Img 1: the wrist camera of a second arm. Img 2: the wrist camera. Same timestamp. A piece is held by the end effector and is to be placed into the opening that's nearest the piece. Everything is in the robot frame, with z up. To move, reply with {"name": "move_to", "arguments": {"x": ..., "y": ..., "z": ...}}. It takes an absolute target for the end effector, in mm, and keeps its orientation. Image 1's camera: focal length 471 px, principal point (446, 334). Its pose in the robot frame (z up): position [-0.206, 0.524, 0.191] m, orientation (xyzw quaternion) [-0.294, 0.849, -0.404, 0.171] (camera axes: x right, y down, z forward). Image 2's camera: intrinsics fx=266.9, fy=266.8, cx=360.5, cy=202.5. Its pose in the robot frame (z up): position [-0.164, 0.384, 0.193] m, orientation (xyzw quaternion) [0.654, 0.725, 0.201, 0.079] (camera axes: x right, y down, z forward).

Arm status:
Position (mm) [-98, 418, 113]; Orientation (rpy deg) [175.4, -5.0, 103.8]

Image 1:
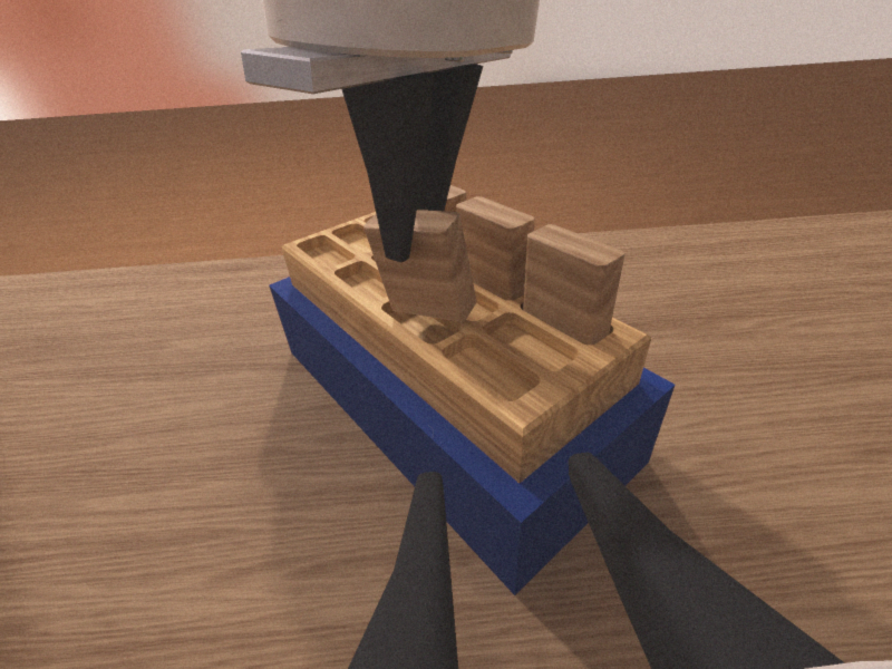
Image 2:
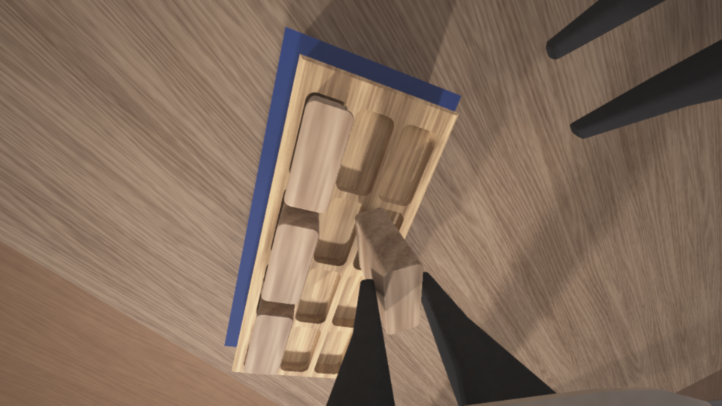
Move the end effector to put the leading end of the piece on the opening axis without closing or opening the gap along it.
{"name": "move_to", "arguments": {"x": -94, "y": 423, "z": 113}}
